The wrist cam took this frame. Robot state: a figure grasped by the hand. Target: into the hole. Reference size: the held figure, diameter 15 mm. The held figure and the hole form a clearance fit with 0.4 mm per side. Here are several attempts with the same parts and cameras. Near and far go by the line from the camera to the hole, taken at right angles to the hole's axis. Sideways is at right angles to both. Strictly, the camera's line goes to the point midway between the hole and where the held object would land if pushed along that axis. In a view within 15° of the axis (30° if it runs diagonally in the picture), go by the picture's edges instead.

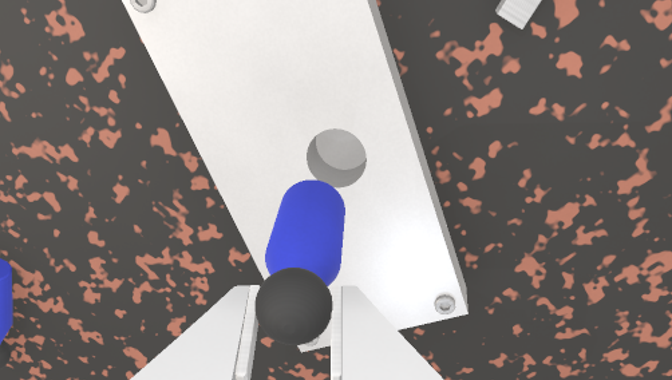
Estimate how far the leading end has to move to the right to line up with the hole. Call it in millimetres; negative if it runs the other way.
0.3
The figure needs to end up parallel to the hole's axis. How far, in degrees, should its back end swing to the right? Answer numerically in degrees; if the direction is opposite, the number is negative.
-5
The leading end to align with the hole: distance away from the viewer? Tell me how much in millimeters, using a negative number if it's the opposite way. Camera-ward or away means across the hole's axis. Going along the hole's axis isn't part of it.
-4.6
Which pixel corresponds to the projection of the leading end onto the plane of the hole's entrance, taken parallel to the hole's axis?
(328, 173)
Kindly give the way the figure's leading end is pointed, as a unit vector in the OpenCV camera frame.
[0.04, -0.55, 0.84]

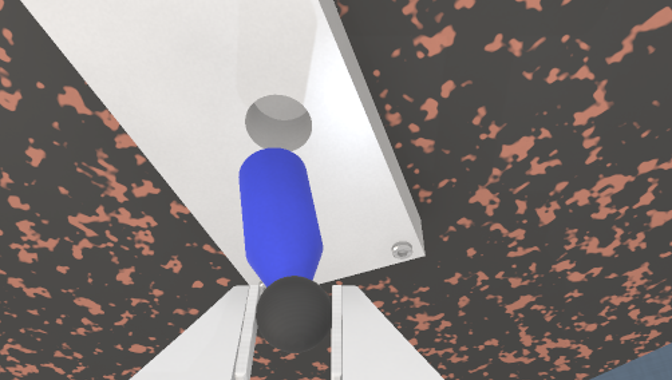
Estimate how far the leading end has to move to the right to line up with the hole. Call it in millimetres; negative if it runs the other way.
0.0
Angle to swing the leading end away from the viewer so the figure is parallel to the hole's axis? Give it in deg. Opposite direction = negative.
-4
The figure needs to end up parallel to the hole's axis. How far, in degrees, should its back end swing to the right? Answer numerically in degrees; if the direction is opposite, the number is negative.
-9
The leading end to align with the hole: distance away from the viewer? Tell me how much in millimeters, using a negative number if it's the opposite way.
-1.7
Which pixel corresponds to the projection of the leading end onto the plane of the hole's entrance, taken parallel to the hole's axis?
(278, 130)
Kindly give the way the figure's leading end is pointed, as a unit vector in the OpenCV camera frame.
[-0.17, -0.74, 0.65]

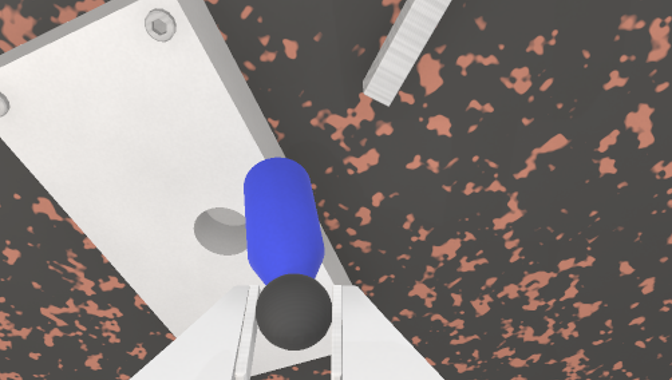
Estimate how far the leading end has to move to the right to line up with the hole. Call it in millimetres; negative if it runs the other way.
-10.4
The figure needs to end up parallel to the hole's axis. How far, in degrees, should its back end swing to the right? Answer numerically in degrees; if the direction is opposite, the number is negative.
-8
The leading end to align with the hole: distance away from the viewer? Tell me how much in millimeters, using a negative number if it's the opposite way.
26.0
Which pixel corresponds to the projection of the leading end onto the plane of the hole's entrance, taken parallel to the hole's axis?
(281, 157)
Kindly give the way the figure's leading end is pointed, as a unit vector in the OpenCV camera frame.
[-0.15, -0.68, 0.71]

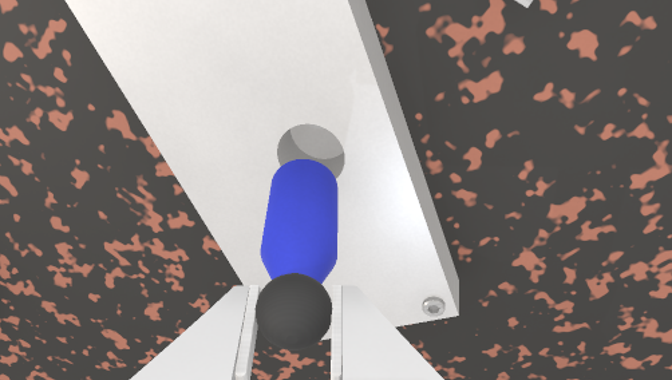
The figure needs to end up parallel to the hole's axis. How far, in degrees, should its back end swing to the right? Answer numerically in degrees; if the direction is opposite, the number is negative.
-8
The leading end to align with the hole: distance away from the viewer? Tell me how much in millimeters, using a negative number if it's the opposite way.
-3.8
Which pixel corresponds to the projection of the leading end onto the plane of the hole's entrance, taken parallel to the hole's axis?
(310, 172)
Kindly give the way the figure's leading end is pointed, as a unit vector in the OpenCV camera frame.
[0.00, -0.68, 0.73]

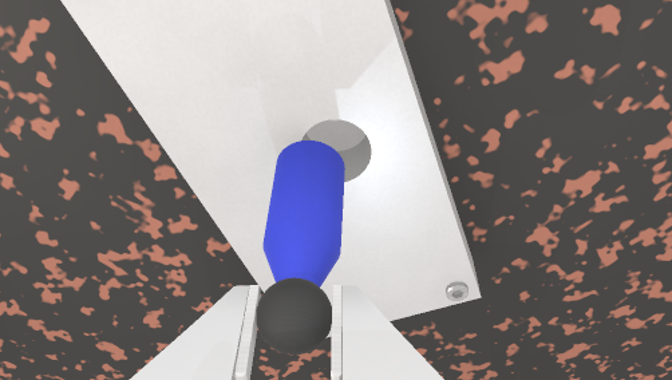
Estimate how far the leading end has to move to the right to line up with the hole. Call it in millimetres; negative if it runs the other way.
5.2
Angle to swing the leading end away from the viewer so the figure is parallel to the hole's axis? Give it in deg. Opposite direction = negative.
7
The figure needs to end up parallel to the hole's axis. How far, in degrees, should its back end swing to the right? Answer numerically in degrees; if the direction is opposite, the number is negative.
1
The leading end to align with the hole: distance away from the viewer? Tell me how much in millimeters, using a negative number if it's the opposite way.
-2.2
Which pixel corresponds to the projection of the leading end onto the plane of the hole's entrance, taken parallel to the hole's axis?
(311, 159)
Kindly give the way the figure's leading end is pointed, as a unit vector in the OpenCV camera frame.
[0.04, -0.79, 0.62]

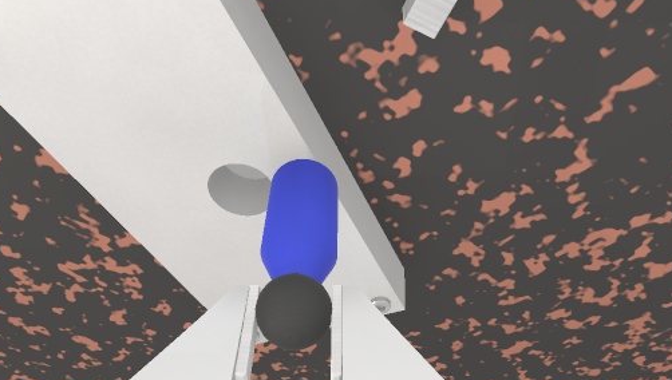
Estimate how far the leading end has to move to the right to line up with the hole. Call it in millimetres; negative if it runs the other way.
-14.0
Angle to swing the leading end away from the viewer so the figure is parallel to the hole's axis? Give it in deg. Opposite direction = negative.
-9
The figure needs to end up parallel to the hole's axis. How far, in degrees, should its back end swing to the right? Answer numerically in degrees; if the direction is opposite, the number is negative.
-1
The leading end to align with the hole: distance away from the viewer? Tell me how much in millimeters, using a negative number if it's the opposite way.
7.3
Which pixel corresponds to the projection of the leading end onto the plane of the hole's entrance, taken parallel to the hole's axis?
(305, 180)
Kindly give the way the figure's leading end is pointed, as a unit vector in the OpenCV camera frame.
[0.00, -0.68, 0.73]
